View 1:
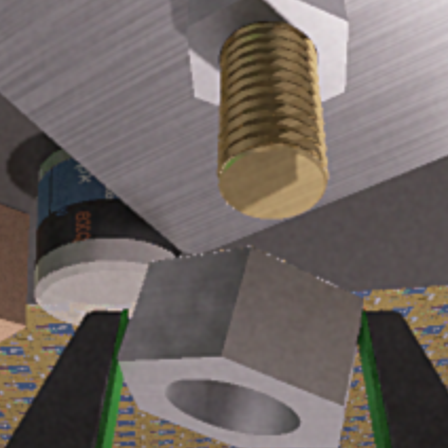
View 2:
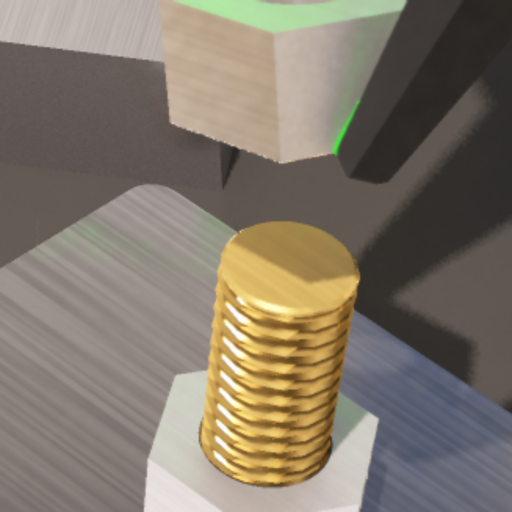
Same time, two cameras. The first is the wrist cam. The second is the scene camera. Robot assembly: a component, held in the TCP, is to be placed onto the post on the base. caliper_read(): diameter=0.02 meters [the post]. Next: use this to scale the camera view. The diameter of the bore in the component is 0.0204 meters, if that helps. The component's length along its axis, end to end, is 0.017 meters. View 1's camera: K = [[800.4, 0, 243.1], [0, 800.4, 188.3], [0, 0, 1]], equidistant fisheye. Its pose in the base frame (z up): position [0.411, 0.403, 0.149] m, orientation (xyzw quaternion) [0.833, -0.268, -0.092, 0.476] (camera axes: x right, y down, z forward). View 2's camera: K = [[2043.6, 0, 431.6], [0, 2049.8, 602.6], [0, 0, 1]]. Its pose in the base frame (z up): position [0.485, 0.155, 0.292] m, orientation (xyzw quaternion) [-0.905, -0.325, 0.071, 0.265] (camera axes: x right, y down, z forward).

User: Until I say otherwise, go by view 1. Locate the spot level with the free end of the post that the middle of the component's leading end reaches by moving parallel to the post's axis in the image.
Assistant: x=256, y=185

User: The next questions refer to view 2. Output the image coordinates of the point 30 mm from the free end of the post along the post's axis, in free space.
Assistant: x=315, y=84

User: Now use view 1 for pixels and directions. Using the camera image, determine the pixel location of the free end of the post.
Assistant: x=272, y=186

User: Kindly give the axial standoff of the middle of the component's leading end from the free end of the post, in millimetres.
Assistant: 26

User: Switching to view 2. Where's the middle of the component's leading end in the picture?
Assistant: x=306, y=99

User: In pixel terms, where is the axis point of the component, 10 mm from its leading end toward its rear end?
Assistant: x=303, y=25

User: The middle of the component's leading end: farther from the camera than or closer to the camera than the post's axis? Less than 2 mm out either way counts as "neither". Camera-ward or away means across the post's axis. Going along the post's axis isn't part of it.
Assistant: Farther

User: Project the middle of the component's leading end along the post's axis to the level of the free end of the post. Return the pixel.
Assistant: x=285, y=250

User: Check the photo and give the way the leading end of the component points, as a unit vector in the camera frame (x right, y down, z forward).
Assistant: [0.01, 0.78, 0.63]

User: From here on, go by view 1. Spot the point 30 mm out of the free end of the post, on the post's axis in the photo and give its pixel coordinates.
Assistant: x=277, y=334

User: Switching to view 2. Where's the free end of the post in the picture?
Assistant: x=290, y=264

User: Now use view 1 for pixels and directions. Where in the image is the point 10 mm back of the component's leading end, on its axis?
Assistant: x=243, y=366

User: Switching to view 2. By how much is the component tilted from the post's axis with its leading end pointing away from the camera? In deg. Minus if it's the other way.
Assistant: -11

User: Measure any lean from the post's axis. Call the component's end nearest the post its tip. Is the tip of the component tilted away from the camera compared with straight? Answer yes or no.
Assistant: no

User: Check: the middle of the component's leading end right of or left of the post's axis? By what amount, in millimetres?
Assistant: 1 mm left

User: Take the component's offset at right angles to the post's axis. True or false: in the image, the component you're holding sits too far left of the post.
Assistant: True

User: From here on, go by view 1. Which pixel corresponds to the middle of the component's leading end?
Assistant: x=258, y=309
